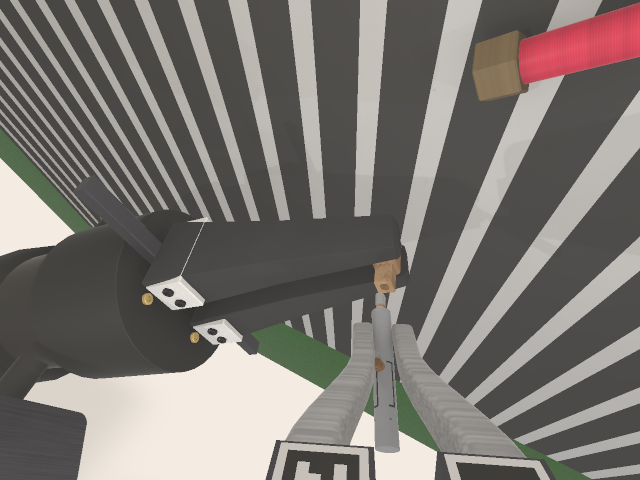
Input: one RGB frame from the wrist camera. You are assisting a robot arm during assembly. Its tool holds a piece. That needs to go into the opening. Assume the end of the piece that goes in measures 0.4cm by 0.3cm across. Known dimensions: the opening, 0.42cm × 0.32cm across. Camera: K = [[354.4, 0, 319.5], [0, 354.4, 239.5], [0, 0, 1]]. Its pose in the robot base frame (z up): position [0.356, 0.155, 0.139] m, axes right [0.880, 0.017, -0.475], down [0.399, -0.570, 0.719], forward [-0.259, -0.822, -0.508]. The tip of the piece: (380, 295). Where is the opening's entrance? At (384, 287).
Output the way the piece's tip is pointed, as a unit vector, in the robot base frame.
[-0.40, -0.16, -0.91]
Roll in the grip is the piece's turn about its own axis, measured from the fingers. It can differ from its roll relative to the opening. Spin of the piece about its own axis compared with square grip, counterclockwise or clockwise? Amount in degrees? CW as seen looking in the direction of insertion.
Unclear from this view: somewhere between 11 deg counterclockwise and 49 deg counterclockwise. I'd look again from closer, or from another side.
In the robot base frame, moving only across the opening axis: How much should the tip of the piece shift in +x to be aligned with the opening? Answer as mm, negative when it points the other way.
+1.8
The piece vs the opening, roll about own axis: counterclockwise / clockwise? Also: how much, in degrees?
Hard to tell from this view: probably between 23 deg clockwise and 16 deg counterclockwise. I'd look again from closer, or from another side.
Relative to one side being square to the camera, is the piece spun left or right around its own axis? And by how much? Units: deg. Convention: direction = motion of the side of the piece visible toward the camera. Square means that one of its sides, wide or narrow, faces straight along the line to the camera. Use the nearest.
Hard to tell from this view: probably between 46 deg left and 7 deg left. A closer look or another angle would help.
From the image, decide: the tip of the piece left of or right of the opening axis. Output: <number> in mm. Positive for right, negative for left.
-1.3
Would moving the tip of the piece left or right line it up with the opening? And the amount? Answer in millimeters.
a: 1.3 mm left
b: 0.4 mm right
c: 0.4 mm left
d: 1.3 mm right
d
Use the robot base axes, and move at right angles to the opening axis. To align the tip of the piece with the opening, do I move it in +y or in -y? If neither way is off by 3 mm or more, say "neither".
-y
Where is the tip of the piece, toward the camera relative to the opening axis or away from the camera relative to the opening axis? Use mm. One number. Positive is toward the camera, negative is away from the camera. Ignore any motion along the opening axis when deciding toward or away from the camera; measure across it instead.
+4.2
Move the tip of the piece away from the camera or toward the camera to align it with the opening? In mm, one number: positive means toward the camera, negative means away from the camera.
-4.2
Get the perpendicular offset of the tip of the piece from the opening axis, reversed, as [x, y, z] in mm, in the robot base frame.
[1.8, -4.0, -0.2]
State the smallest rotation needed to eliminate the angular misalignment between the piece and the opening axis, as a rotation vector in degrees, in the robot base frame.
[3, -6, 0]
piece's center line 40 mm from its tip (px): (385, 417)
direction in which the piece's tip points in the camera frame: [0.08, -0.72, 0.69]
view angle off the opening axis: 56 deg
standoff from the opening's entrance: 6.6 mm
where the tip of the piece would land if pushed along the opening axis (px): (381, 280)
